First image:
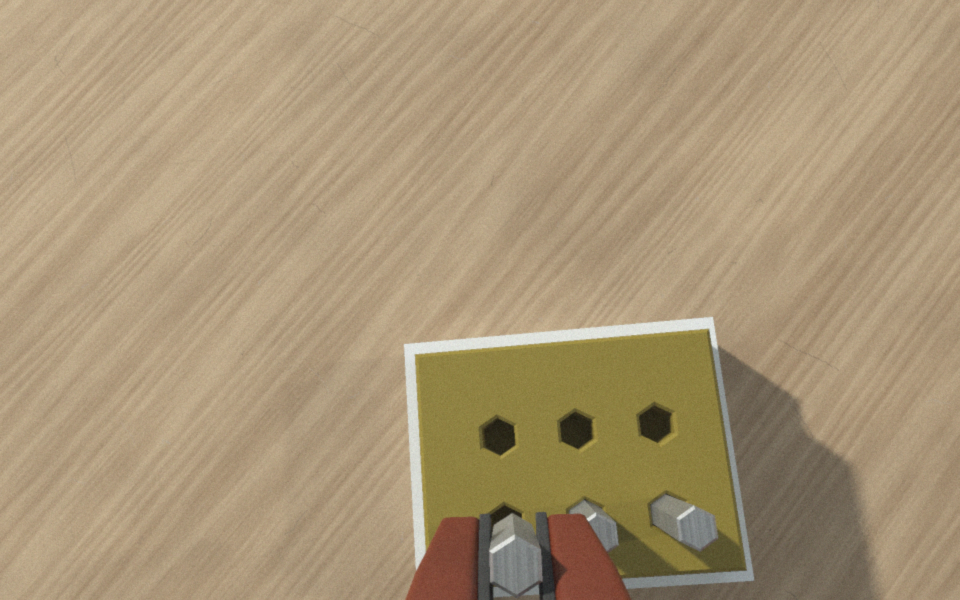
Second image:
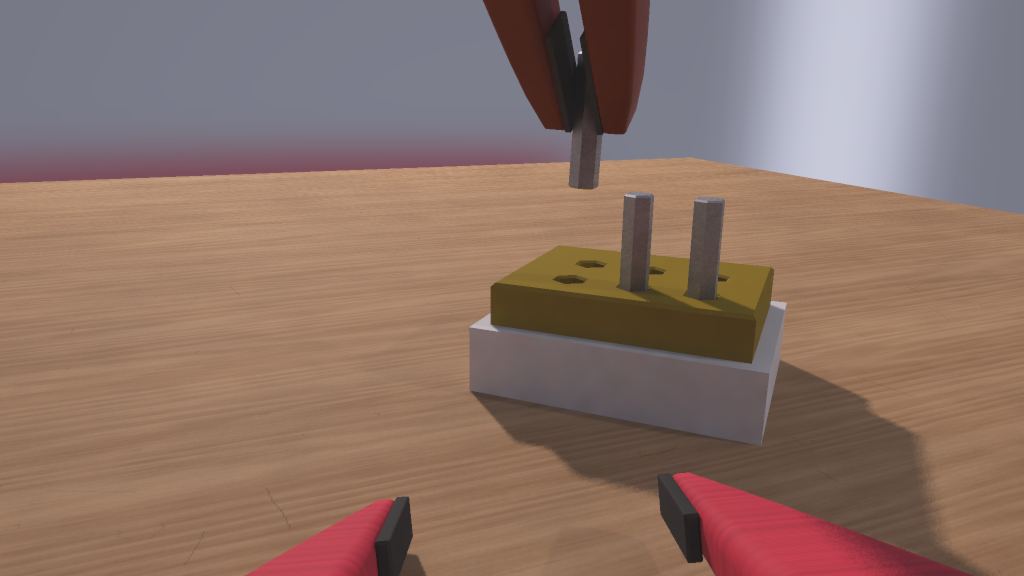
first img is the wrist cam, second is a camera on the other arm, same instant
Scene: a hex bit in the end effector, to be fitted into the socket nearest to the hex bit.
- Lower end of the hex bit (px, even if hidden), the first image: [513, 535]
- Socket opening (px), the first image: [505, 525]
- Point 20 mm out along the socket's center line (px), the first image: [502, 538]
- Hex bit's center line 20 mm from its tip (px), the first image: [514, 551]
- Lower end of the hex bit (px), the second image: [583, 187]
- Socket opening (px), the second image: [570, 279]
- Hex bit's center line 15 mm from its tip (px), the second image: [587, 130]
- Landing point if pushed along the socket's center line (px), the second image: [579, 279]
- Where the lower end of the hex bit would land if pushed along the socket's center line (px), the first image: [516, 519]
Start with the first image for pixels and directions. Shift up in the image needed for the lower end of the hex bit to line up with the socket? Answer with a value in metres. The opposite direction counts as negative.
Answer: -0.0012
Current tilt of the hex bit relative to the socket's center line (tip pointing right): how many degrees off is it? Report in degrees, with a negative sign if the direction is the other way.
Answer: -2
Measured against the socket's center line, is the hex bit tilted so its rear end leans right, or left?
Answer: Right
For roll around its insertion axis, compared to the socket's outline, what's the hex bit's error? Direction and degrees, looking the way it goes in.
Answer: Clockwise 3°
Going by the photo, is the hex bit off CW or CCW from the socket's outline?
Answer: It's off 3° CW.
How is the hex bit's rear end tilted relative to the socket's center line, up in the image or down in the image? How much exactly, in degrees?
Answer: Up, 1°
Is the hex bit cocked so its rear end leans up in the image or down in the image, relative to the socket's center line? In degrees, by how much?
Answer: Up, 1°
